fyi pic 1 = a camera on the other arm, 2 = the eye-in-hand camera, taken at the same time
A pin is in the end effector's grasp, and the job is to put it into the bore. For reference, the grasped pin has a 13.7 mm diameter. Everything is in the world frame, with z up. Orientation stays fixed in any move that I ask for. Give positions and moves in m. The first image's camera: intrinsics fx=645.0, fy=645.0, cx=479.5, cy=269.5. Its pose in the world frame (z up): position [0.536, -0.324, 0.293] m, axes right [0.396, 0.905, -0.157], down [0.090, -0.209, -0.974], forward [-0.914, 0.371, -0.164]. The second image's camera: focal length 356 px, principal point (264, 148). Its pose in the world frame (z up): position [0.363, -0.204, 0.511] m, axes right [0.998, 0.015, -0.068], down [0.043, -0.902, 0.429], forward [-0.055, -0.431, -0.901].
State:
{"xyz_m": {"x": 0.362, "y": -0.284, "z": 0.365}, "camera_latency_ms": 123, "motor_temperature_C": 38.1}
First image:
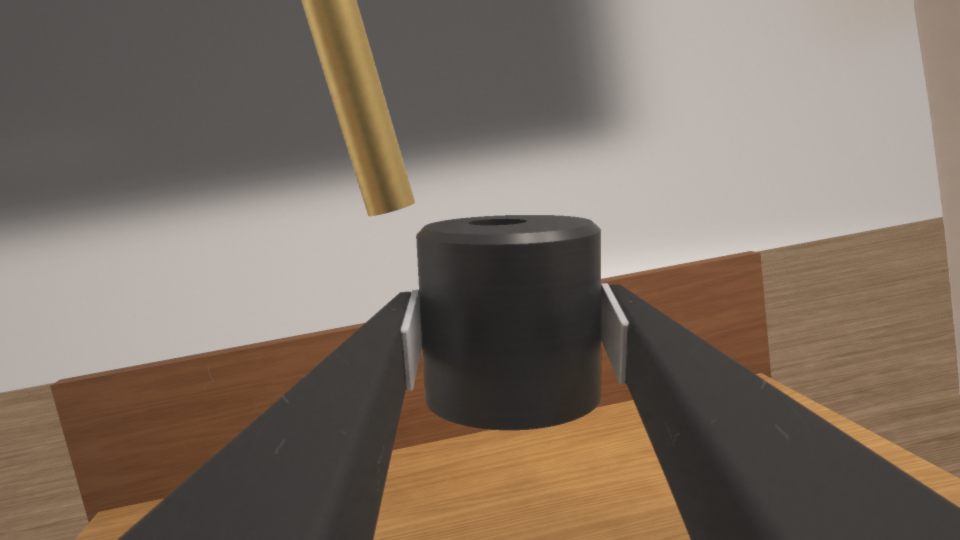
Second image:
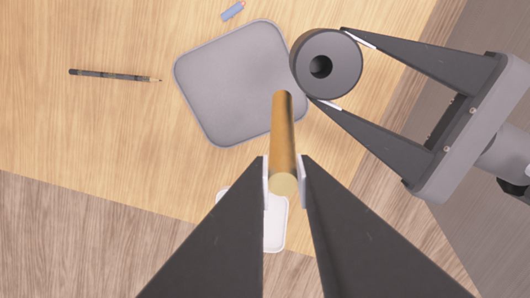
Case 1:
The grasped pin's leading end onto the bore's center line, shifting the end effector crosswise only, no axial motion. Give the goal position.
{"x": 0.387, "y": -0.263, "z": 0.361}
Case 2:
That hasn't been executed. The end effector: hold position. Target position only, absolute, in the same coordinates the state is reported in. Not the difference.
{"x": 0.362, "y": -0.284, "z": 0.365}
